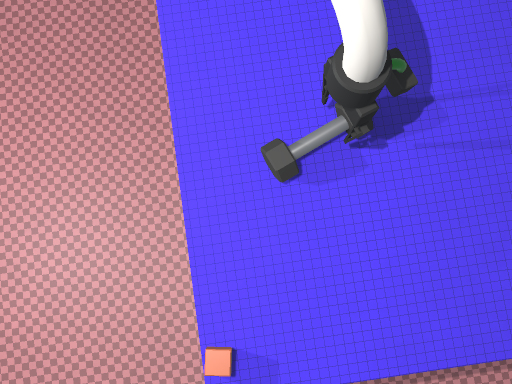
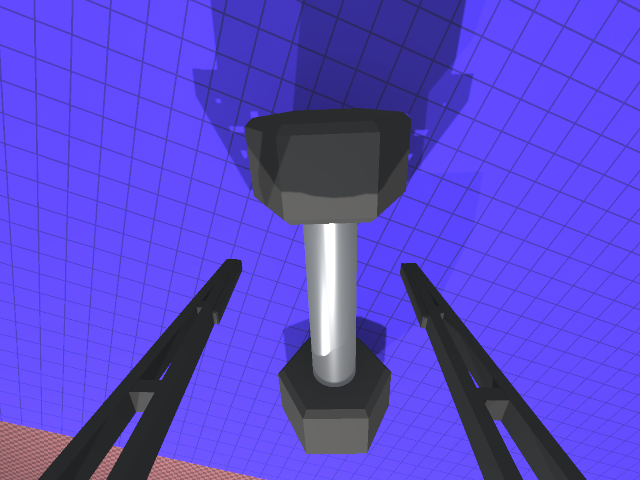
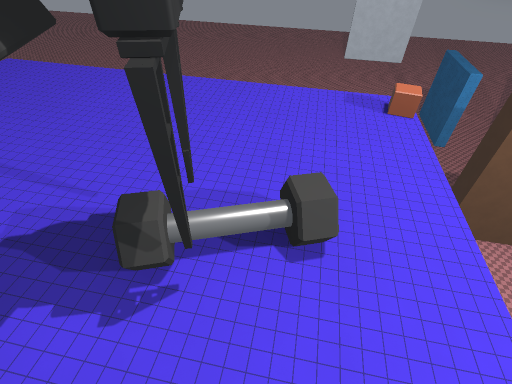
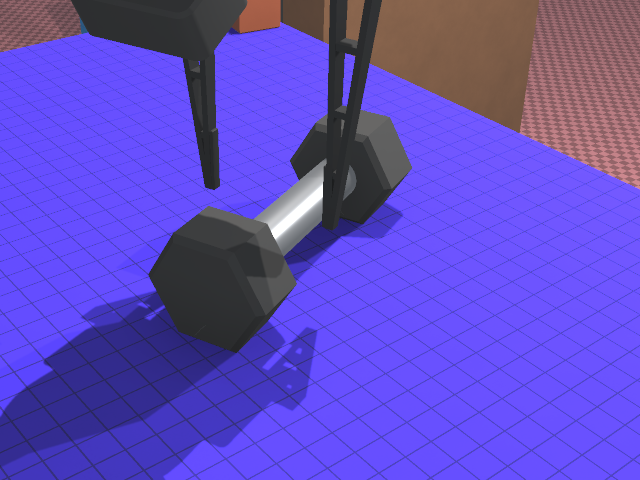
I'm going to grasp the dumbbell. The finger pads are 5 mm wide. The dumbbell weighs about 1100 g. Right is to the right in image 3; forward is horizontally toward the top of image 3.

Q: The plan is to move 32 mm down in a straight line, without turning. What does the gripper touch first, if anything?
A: Nothing
